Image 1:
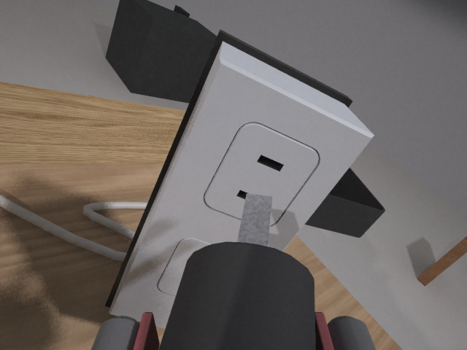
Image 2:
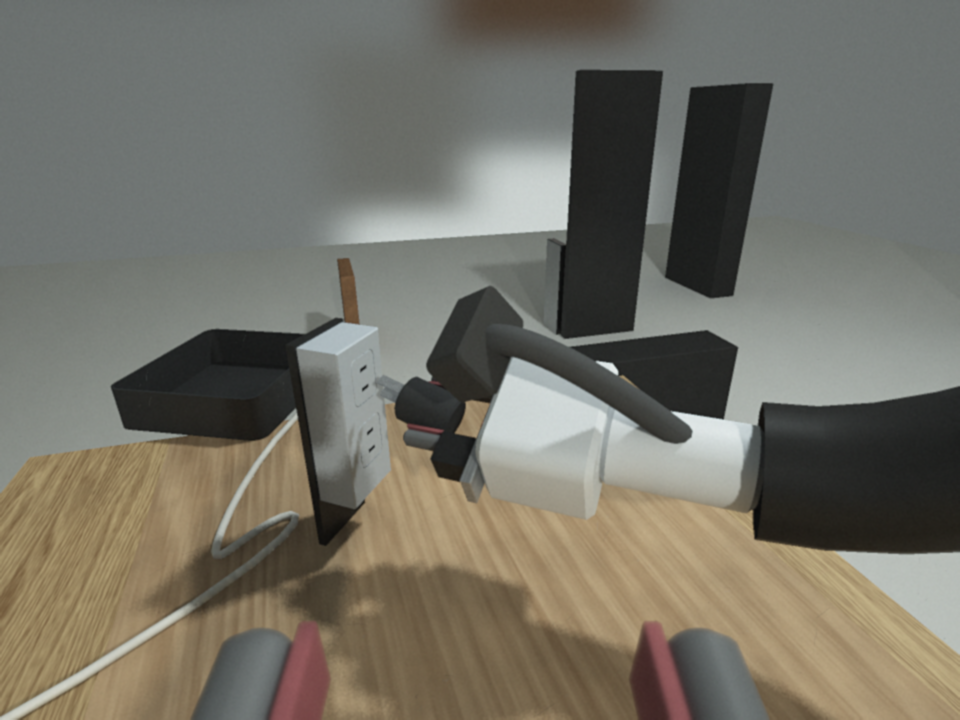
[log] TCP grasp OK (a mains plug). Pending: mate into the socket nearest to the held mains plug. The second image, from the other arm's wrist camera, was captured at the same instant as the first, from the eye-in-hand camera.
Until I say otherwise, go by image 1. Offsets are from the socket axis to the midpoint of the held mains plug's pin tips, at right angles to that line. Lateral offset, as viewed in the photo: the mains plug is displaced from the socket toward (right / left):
Left
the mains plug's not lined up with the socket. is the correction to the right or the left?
to the right
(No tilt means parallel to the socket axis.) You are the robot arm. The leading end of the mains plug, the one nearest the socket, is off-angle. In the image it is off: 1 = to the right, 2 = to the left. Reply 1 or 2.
1
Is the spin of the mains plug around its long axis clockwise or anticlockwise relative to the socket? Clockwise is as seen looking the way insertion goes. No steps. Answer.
Anticlockwise
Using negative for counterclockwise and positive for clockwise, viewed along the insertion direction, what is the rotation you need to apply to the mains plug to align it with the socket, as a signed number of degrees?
+26°
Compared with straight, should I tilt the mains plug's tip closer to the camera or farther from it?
Farther from the camera.
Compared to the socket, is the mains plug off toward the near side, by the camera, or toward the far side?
Toward the far side, 2.5 mm.
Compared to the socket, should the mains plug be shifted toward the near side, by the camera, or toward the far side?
Toward the near side, 2.5 mm.
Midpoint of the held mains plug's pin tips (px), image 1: (258, 212)
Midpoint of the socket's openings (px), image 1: (259, 180)
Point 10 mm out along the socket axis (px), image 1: (262, 201)
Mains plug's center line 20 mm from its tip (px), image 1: (247, 285)
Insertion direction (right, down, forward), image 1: [0.00, -0.52, 0.85]
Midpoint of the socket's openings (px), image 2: (364, 378)
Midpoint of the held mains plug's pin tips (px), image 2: (381, 384)
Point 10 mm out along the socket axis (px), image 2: (378, 380)
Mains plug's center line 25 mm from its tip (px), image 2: (416, 402)
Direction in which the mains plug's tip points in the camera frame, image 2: [-0.88, -0.40, 0.27]
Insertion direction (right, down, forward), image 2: [-0.93, -0.14, 0.33]
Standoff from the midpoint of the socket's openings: 11.2 mm
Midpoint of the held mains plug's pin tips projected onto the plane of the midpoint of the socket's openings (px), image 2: (364, 382)
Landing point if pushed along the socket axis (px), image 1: (255, 188)
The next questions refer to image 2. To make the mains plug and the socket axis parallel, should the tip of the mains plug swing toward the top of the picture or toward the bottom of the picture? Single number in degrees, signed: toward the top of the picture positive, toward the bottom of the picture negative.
-15
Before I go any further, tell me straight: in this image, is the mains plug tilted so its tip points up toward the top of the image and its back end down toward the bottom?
Yes
